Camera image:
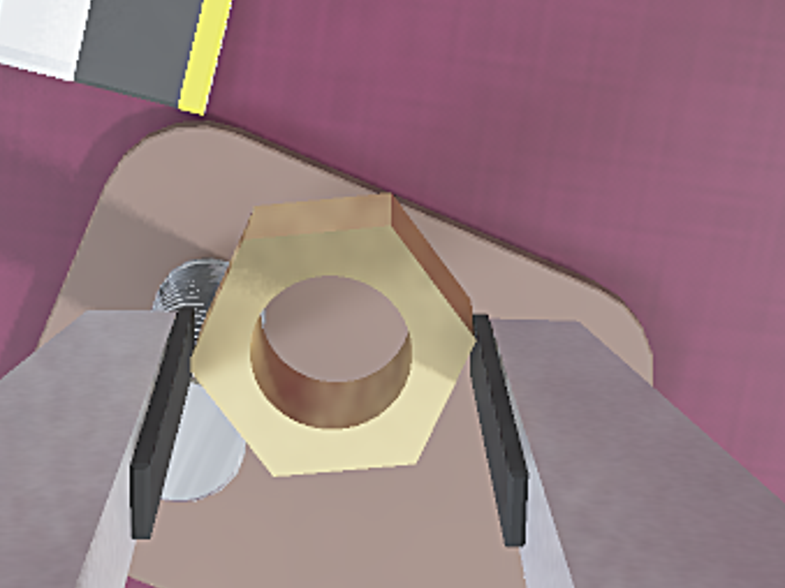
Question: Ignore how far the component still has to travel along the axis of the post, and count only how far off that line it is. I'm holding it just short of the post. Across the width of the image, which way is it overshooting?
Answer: To the right.

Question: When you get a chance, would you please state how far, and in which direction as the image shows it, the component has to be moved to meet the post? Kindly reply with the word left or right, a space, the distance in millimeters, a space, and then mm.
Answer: left 11.5 mm

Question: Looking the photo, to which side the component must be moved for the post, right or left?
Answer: Left

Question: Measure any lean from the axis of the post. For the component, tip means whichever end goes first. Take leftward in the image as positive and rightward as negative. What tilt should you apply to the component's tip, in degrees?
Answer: 2°

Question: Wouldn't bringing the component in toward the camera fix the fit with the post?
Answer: No
